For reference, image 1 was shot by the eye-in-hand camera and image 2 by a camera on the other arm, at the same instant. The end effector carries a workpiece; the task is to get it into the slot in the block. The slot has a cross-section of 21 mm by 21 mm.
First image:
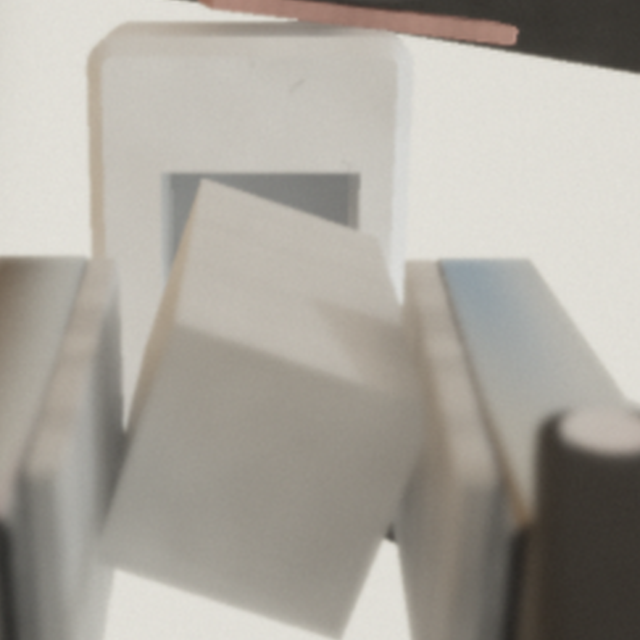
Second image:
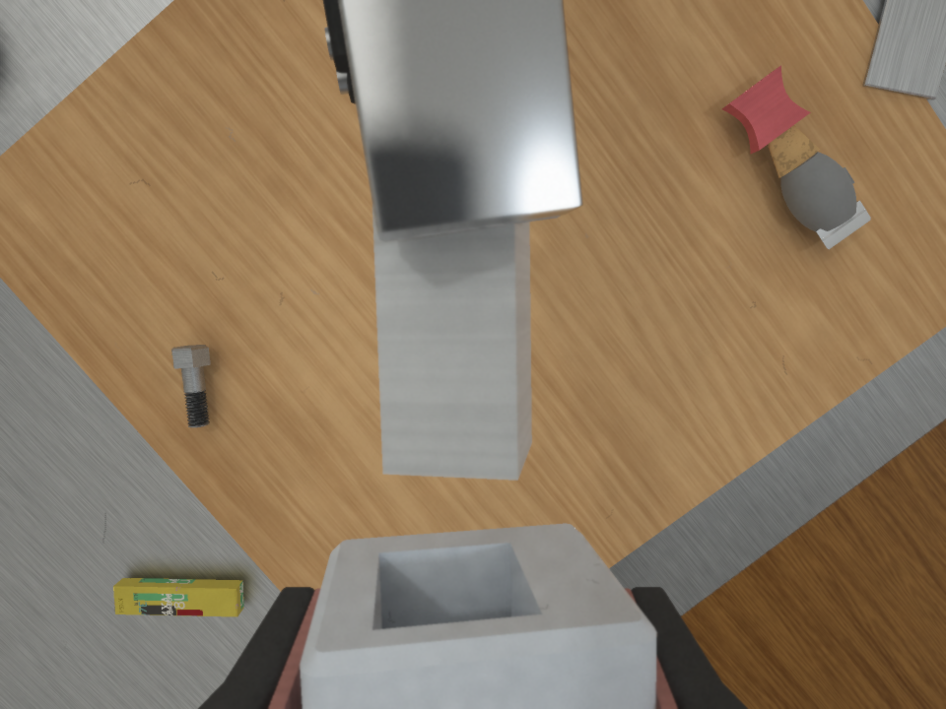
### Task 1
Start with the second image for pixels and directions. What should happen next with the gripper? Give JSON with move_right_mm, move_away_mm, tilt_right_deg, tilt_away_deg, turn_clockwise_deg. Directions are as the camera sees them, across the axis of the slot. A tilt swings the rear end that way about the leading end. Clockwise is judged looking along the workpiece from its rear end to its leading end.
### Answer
{"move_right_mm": -2.2, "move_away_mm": -0.2, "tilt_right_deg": 0, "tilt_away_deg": 0, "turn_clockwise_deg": -19}
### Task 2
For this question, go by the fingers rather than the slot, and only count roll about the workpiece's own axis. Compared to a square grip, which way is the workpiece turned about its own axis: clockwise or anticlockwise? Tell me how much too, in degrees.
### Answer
Clockwise, 19 degrees
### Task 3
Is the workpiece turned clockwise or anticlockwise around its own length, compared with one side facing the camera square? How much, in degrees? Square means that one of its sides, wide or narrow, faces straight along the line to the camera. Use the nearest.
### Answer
Clockwise, 13 degrees
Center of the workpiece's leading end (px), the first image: (259, 292)
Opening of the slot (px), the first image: (258, 270)
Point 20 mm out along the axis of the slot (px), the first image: (258, 321)
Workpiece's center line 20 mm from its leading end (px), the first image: (259, 353)
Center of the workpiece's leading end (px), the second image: (463, 457)
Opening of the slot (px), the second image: (451, 580)
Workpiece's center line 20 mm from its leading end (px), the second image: (460, 312)
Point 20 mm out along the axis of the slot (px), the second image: (447, 441)
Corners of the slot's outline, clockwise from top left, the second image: (378, 552), (510, 542), (542, 614), (372, 630)
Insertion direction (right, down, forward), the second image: [0.02, 0.99, 0.10]
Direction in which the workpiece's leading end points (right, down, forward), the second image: [0.02, 0.99, 0.11]
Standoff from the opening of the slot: 17.7 mm
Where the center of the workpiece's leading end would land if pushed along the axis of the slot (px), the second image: (466, 578)
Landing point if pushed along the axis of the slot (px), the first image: (259, 250)
